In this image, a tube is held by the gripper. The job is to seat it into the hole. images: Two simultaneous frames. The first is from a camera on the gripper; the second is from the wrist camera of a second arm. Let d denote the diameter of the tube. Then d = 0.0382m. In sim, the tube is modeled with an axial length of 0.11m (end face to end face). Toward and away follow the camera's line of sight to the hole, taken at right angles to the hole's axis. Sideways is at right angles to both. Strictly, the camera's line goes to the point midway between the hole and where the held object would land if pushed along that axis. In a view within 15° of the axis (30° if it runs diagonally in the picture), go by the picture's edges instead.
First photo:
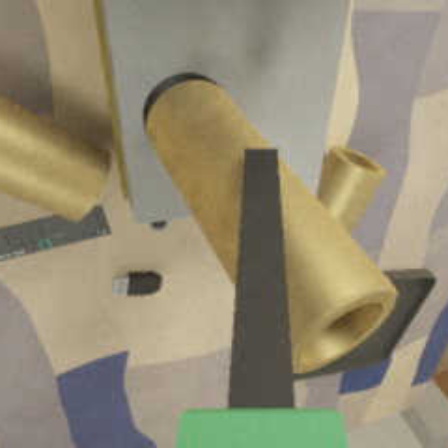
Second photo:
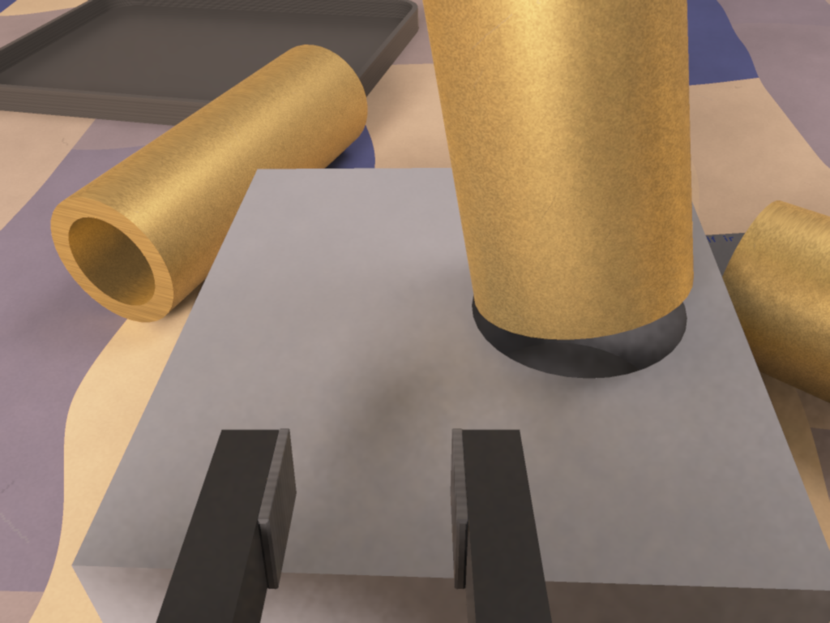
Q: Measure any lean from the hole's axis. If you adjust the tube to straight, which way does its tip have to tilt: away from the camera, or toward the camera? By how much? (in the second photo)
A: Away from the camera, 8 degrees
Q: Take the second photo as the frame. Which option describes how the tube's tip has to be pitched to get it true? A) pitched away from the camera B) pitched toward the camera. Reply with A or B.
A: A
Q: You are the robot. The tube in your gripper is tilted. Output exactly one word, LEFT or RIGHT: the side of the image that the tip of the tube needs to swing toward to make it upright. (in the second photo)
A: LEFT
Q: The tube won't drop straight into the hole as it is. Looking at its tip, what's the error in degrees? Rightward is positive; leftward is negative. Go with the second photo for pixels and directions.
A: +10°
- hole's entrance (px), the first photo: (187, 117)
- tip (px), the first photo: (190, 122)
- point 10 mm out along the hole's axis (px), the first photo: (193, 127)
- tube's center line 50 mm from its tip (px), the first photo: (243, 196)
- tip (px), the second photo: (580, 282)
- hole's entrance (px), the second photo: (577, 306)
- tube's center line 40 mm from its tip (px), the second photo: (557, 53)
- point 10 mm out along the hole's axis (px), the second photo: (582, 260)
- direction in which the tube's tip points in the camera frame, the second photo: [0.18, 0.86, 0.47]
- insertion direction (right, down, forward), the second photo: [0.04, 0.78, 0.62]
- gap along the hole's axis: 5 mm
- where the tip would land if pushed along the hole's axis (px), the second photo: (578, 306)
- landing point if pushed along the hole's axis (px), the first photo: (187, 117)
